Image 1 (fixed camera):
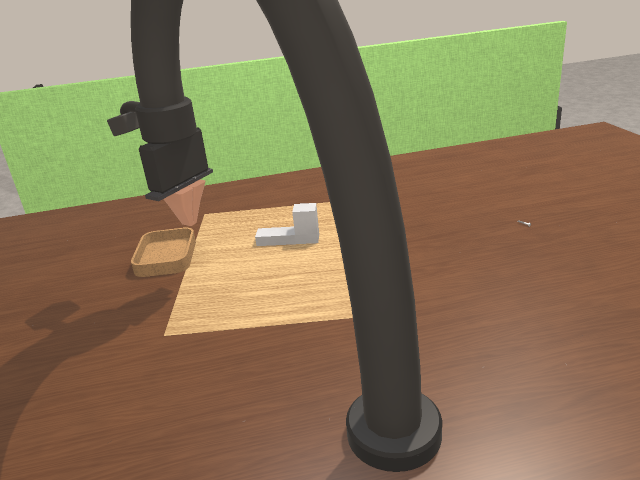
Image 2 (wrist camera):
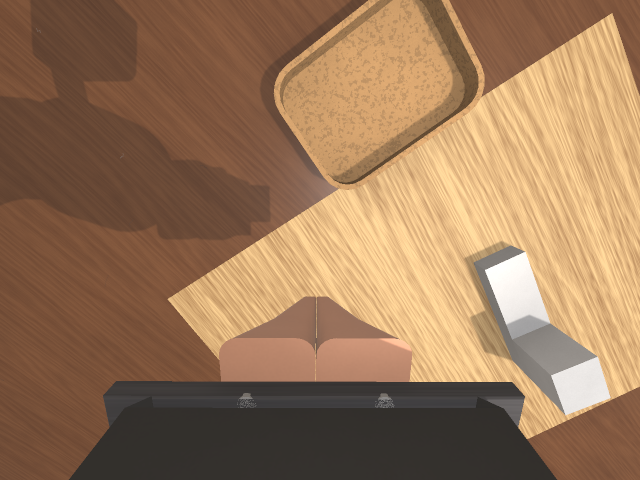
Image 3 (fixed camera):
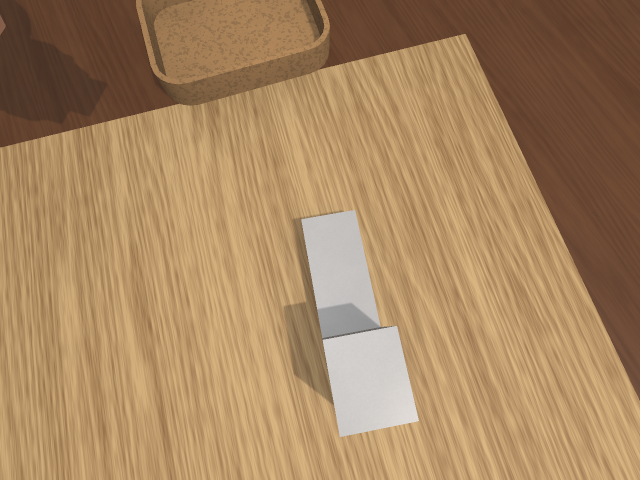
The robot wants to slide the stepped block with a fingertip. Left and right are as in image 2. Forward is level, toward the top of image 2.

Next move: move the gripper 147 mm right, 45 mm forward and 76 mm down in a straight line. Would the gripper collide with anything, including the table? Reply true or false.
false
